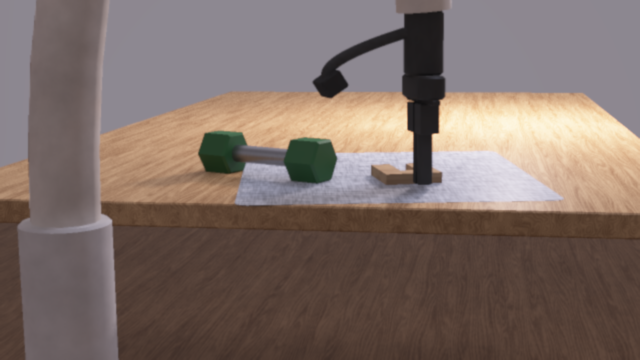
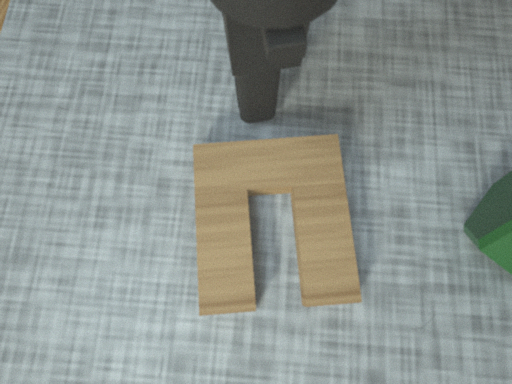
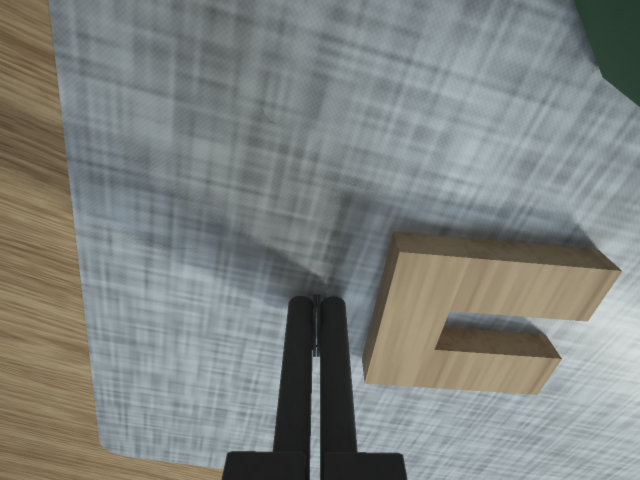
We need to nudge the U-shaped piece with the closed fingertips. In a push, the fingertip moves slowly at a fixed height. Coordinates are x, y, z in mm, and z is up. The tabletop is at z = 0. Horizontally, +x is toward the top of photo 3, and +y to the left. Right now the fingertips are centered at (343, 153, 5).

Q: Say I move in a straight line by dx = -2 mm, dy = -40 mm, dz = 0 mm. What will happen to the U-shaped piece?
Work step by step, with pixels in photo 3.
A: The push goes from (316, 311) to (409, 314).
In photo 3, it goes mostly right.
The center of mass is at (464, 320).
The push's line passes through the center of mass.
Pushing right, through the center of mass, slides it with almost no turn.
Answer: It slides along with almost no turn.

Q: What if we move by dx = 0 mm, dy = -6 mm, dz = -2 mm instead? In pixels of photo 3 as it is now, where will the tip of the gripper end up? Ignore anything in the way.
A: (331, 308)
